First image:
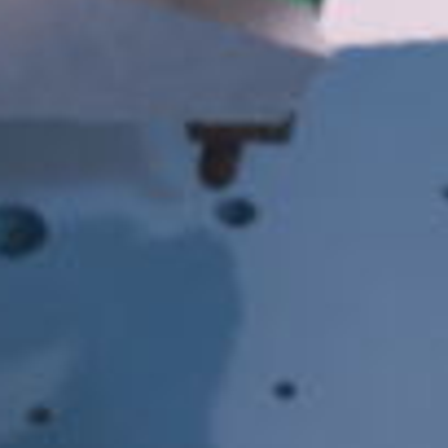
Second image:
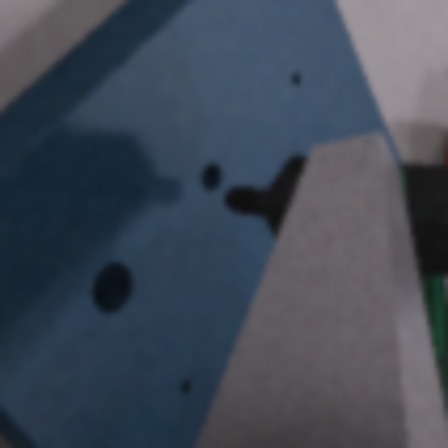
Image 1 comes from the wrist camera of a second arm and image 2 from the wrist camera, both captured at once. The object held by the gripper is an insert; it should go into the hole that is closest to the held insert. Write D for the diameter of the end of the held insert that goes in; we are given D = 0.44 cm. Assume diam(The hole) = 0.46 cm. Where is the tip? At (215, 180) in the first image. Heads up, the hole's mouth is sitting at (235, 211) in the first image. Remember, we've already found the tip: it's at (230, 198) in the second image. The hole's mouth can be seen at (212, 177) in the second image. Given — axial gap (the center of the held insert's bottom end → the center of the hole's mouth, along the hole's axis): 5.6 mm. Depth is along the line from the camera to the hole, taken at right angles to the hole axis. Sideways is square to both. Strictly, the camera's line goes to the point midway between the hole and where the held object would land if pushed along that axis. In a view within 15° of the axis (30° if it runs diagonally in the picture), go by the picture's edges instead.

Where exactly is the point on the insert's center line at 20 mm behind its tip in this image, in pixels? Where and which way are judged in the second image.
(347, 213)

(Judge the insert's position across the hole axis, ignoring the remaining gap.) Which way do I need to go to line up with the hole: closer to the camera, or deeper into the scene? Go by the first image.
Deeper into the scene.

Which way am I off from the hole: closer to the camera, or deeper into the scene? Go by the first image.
Closer to the camera.

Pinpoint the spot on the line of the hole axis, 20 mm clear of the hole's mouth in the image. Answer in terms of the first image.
(251, 76)

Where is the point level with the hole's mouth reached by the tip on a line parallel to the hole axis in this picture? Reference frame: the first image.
(211, 216)

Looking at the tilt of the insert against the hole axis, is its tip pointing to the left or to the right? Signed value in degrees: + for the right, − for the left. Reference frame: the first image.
-4

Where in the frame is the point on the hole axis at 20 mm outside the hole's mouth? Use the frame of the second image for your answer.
(319, 202)

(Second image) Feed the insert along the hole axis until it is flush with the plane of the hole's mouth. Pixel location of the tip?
(202, 190)

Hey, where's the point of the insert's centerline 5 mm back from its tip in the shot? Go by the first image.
(222, 145)
